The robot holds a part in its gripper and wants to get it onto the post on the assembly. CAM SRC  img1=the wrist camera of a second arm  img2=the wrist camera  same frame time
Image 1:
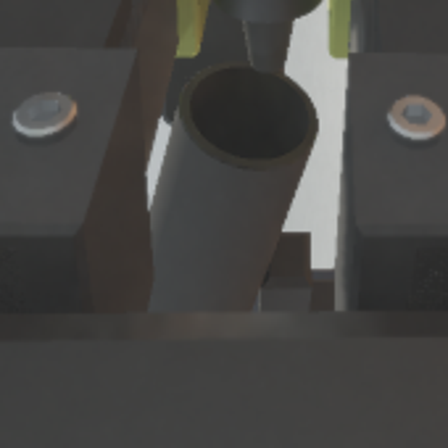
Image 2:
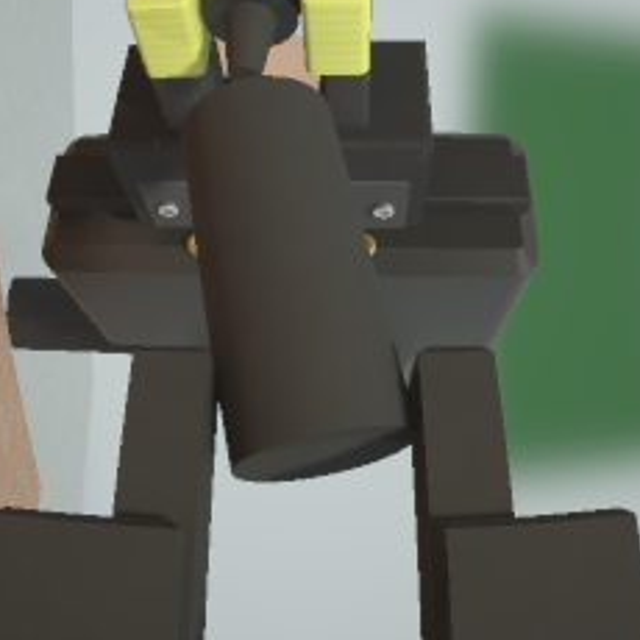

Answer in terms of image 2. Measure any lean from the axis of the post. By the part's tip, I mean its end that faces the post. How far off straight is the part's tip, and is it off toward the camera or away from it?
8.7°, away from the camera

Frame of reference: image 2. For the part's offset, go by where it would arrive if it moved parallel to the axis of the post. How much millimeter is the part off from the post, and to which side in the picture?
2.1 mm to the right

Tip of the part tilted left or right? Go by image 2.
Left

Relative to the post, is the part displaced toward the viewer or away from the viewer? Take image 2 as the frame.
Toward the viewer

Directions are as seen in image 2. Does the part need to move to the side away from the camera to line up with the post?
Yes

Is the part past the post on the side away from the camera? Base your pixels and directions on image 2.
No
